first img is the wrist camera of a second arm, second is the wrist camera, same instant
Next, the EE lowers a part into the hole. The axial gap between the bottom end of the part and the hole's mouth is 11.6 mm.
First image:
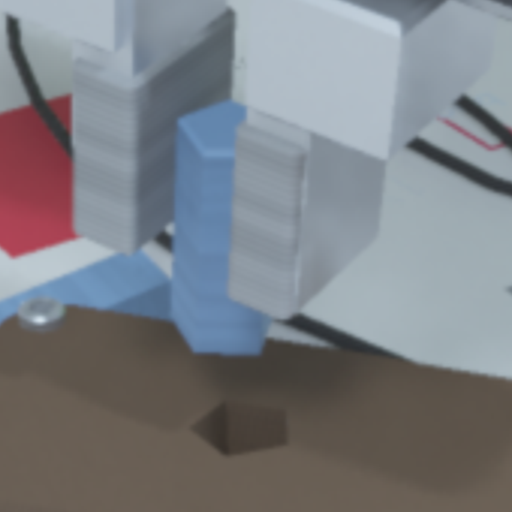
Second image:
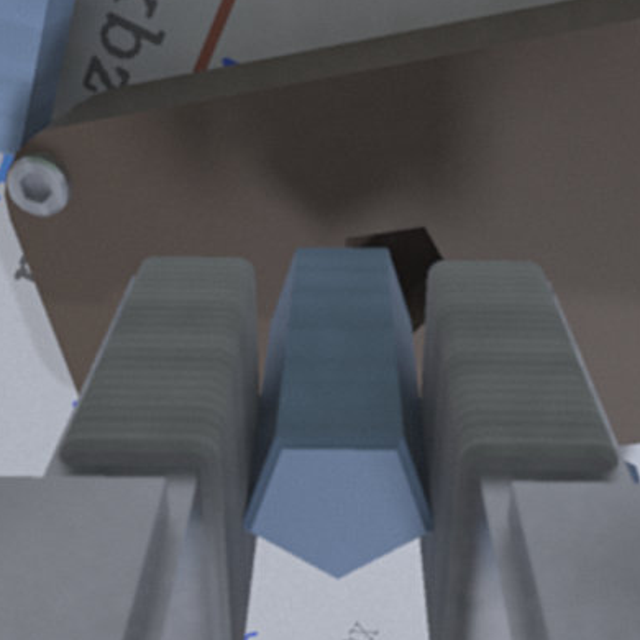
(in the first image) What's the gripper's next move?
Swing the part's back end 4 deg left and 5 deg away from the camera, pivoting on its tip. Twist it 13 deg counterclockwise, as seen from its back end. Move the part 2.1 mm right and 5.4 mm towards the camera. Then guide it straight in.
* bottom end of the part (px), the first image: (223, 330)
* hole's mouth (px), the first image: (243, 427)
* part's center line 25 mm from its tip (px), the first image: (232, 162)
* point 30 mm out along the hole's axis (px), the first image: (236, 223)
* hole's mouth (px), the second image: (395, 281)
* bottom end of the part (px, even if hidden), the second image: (341, 298)
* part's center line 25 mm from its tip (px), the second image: (339, 464)
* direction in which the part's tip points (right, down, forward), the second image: [0.00, -0.47, 0.89]
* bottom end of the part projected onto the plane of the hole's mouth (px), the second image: (353, 250)
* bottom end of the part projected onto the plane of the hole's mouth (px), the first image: (226, 406)
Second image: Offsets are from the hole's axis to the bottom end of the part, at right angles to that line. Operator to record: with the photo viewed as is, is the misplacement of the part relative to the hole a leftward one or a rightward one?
Leftward
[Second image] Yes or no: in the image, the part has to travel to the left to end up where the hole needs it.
No
